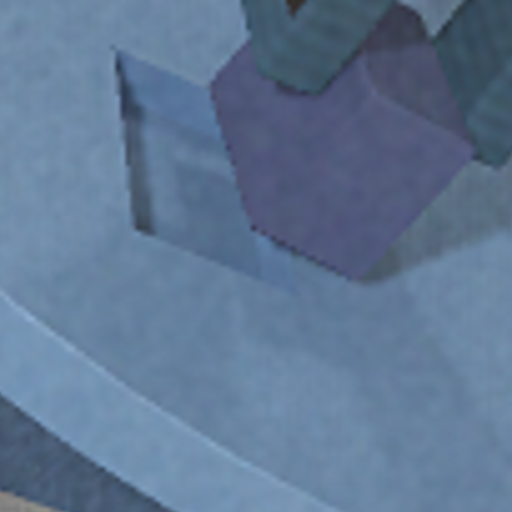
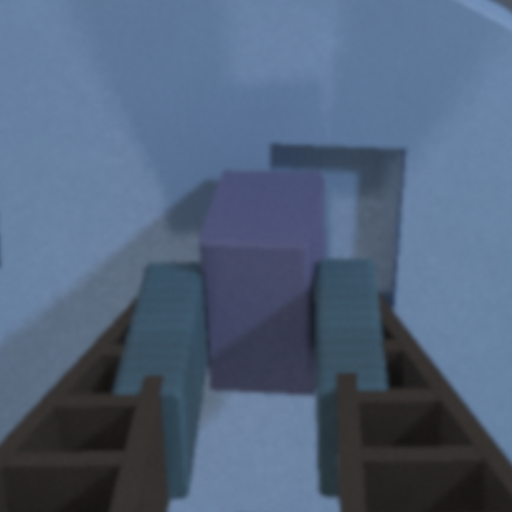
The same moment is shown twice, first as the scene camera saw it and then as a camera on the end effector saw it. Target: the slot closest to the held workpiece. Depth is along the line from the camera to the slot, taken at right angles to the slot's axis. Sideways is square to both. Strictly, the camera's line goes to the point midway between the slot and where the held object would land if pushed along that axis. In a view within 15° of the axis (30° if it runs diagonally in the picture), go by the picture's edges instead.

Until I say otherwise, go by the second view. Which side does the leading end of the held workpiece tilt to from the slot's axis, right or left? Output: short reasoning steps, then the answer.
Leading end at (277, 242)
20 mm back along its center line: (257, 321)
If it were straight, that would be at (273, 313)
The difference has a component of 16.2 px left
At about 7.55 px/mm, that's 16.2 / 7.55 = 2.1 mm
Its back end leans asin(2.1 / 20) = 6° that way, so its leading end points right
=> right

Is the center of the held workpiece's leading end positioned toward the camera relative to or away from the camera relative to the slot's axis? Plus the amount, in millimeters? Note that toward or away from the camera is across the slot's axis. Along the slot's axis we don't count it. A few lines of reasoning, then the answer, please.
The second view: leading end at (277, 242), slot at (333, 237)
The first view: leading end at (278, 184), slot at (204, 169)
Let g be the gap along the axis, d the offset away from the second view's camera, and s the offset to the right in the second view
s ≈ -8.3 mm
In the second view it looks 0.5 mm out along the axis: 0.46 g + 0.89 d + 0.04 s = 0.5
In the first view it looks 3.5 mm out along the axis: 0.86 g + 0.45 d - 0.25 s = 3.5
Solving: g = 1.6 mm, d = 0.1 mm
=> 0.1 mm away

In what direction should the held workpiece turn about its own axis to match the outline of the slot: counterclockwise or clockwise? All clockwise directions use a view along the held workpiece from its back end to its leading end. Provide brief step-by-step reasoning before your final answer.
Across its leading end, its midline runs from (232, 241) to (321, 244)
Matched to the slot, that would run from (232, 238) to (321, 247)
So it's rolled about 4° counterclockwise
=> clockwise

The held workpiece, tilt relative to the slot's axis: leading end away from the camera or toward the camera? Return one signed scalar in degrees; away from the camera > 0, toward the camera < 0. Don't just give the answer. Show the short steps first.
Leading end at (277, 242)
20 mm back along its center line: (257, 321)
If it were straight, that would be at (273, 313)
The difference has a component of 9.1 px away from the camera
At about 6.57 px/mm, that's 9.1 / 6.57 = 1.4 mm
Its back end leans asin(1.4 / 20) = 4° that way, so its leading end points toward the camera
=> -4

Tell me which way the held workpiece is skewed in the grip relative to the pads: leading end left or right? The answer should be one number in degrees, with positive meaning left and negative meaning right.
-6
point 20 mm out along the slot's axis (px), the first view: (308, 33)
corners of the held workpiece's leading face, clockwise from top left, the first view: (210, 94), (303, 142), (349, 278), (251, 230)
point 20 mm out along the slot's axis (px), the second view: (335, 307)
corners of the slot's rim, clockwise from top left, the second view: (270, 143), (406, 148), (393, 327), (264, 321)
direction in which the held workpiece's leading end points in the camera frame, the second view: [0.13, -0.42, 0.90]
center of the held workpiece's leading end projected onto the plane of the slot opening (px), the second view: (277, 237)
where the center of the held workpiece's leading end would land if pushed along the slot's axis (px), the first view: (270, 195)
